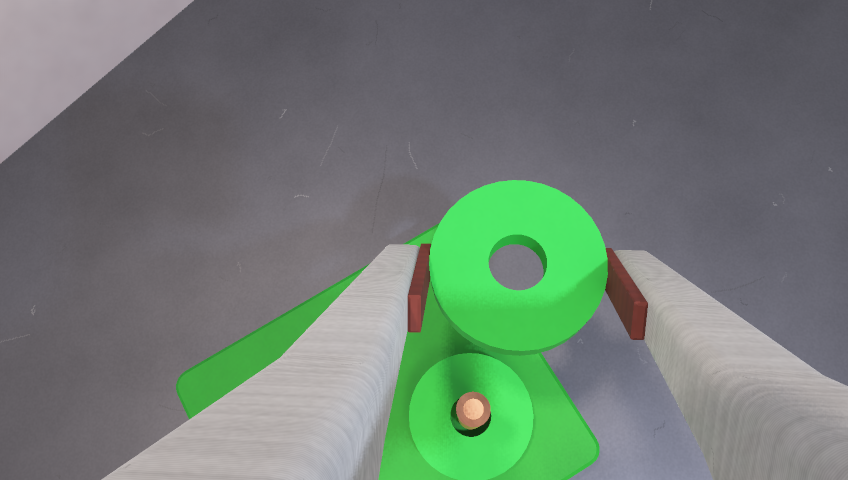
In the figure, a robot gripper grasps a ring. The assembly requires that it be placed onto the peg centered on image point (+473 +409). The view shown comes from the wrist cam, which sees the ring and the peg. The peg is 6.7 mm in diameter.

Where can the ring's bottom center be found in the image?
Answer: (515, 270)
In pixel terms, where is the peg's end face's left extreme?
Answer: (463, 409)
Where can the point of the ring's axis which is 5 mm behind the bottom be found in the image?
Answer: (517, 263)
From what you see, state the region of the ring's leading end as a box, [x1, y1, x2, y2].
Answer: [431, 192, 601, 355]
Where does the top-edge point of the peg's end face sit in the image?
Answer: (473, 398)
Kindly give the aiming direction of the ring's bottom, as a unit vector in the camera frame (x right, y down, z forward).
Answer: [0.05, 0.31, 0.95]
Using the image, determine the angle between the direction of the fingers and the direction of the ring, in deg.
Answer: 35
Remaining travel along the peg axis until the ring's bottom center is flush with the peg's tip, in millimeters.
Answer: Unclear from nearly end-on: roughly 5 to 19 mm. A look from the side would settle it.
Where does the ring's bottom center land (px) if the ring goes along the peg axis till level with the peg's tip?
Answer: (511, 282)
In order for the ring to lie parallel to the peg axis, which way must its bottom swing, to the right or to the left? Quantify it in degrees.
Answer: 0°
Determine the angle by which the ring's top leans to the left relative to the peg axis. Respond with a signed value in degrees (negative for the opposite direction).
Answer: 0
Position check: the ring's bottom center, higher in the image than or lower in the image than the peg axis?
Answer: Higher
